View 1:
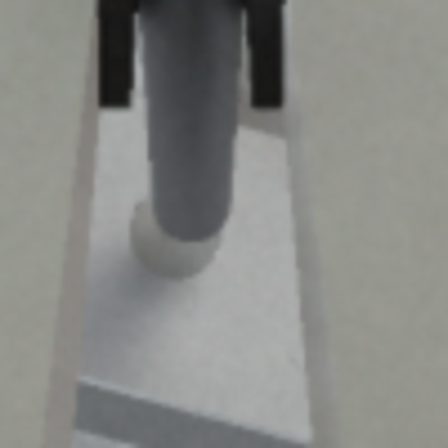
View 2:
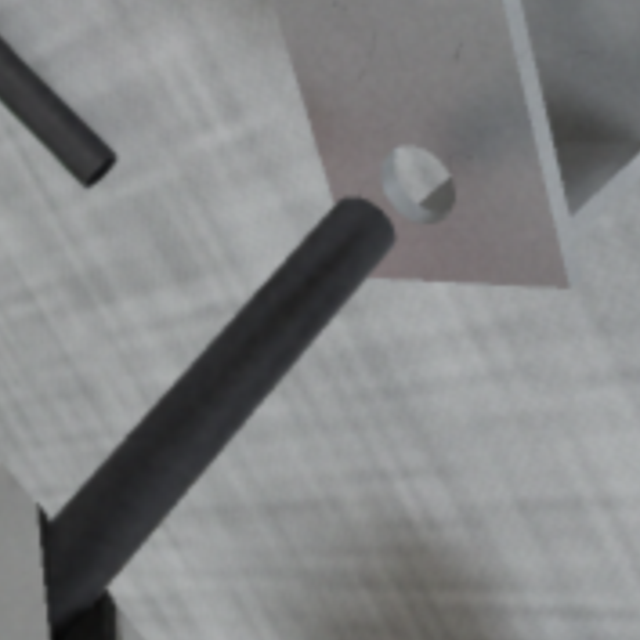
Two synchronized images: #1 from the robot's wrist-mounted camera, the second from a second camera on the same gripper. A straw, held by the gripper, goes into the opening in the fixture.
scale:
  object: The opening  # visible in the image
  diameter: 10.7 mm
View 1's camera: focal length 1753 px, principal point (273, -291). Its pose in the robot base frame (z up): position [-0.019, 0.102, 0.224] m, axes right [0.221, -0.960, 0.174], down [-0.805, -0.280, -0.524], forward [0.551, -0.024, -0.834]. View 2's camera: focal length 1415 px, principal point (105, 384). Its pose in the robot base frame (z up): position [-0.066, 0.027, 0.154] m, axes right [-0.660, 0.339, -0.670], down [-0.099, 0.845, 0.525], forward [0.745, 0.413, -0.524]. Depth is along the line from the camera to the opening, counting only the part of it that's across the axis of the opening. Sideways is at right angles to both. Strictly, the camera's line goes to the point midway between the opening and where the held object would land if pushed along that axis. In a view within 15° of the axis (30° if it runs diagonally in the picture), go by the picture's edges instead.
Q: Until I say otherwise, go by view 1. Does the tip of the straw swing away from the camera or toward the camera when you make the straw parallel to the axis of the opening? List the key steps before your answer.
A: Tip at (191, 202)
50 mm back along its center line: (191, 36)
If it were straight, that would be at (271, 33)
The difference has a component of 34.8 px toward the camera
At about 10.97 px/mm, that's 34.8 / 10.97 = 3.2 mm
Its rear end leans asin(3.2 / 50) = 4° that way, so its tip points away from the camera
Final answer: Toward

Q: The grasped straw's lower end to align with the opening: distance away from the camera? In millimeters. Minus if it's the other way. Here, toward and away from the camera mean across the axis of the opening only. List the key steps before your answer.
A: View 1: tip at (191, 202), opening at (175, 231)
View 2: tip at (362, 226), opening at (417, 185)
Let g be the gap along the axis, d the offset away from view 1's camera, and s the offset to the right in view 1
s ≈ 0.3 mm
In view 1 it looks 3.5 mm out along the axis: 0.29 g + 0.96 d = 3.5
In view 2 it looks 7.9 mm out along the axis: 0.69 g + 0.54 d - 0.48 s = 7.9
Solving: g = 11.5 mm, d = 0.2 mm
Final answer: -0.2

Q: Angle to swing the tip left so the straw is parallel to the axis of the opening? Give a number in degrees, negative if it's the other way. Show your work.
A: Tip at (191, 202)
50 mm back along its center line: (191, 36)
If it were straight, that would be at (271, 33)
The difference has a component of 70.5 px left
At about 11.77 px/mm, that's 70.5 / 11.77 = 6.0 mm
Its rear end leans asin(6.0 / 50) = 7° that way, so its tip points right
Final answer: +7

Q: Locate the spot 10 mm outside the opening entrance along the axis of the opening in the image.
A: (187, 206)

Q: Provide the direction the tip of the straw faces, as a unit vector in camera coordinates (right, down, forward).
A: [-0.04, 0.52, 0.85]

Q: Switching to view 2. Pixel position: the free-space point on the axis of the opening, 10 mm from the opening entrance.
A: (371, 223)

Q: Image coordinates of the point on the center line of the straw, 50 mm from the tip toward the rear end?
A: (116, 510)

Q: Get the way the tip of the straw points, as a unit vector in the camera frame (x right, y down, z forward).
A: [0.59, -0.63, 0.50]

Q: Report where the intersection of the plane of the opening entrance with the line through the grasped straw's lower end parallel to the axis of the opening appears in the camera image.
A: (416, 183)

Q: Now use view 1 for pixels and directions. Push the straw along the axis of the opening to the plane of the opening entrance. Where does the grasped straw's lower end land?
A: (178, 231)

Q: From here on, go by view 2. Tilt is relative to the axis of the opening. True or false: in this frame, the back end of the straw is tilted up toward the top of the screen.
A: False

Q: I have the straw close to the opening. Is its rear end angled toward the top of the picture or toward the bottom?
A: Bottom
